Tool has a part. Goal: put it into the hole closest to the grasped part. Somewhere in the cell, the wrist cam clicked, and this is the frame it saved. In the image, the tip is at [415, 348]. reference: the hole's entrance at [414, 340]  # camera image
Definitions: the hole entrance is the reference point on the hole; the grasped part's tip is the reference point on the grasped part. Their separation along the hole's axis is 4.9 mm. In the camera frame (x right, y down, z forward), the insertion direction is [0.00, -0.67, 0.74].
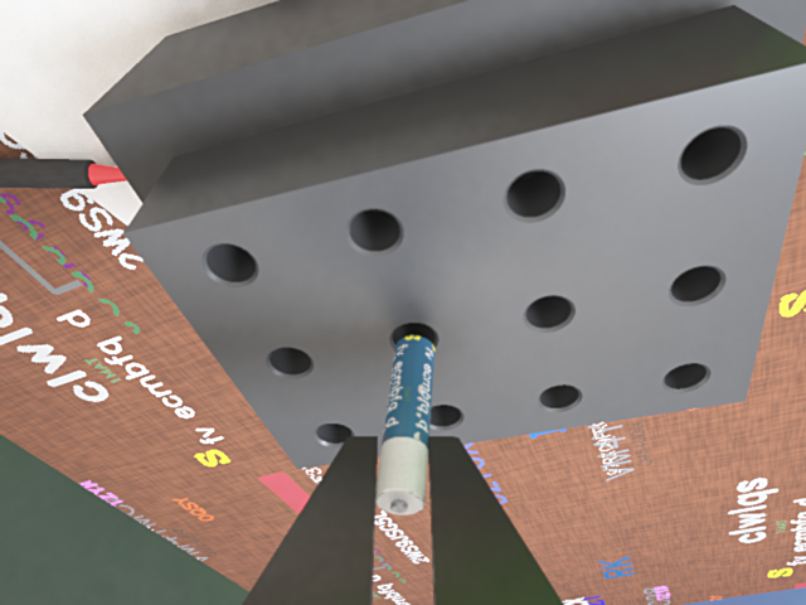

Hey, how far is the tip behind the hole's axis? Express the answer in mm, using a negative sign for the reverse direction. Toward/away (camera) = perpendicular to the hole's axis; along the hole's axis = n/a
-2

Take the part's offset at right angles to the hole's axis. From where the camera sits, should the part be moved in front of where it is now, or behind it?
behind

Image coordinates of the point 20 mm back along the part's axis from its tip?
[409, 409]

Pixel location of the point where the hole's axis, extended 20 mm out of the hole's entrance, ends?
[415, 398]

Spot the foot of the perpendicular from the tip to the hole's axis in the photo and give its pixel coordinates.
[414, 353]

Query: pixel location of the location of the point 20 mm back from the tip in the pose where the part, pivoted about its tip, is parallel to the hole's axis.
[416, 409]

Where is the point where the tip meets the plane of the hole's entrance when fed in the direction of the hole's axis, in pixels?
[414, 335]
